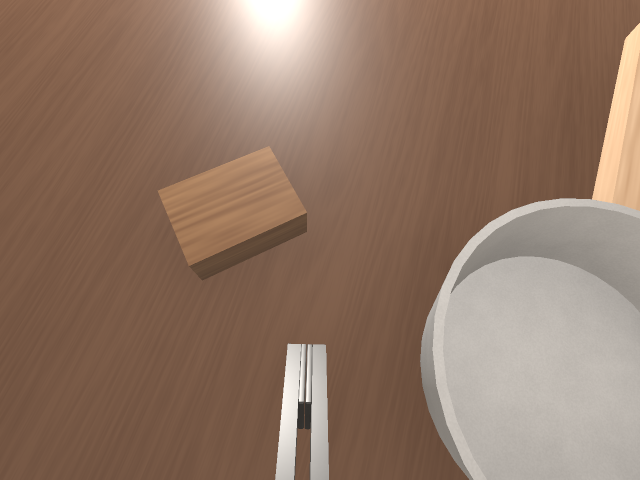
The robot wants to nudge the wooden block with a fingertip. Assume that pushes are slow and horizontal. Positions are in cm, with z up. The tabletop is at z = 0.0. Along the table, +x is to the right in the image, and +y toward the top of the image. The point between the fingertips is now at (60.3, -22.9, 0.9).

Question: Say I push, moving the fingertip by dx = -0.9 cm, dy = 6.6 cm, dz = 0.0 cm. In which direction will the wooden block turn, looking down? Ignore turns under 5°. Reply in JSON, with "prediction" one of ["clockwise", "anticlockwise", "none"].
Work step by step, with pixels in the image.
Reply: The push goes from (306, 356) to (290, 213).
In the image, it goes mostly up.
The center of mass is at (236, 212).
The push's line passes right of the center of mass.
Pushing up, right of the center of mass, turns it counterclockwise.
Answer: {"prediction": "anticlockwise"}

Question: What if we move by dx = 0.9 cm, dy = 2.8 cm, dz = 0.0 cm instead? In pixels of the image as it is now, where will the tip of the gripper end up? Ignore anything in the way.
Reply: (327, 289)

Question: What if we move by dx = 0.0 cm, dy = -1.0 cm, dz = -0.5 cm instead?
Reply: (306, 383)

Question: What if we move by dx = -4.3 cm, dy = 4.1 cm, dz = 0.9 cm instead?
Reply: (206, 254)

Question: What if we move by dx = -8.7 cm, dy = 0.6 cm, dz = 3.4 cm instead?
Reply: (37, 326)

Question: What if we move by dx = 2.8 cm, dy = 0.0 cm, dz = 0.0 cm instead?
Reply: (375, 357)
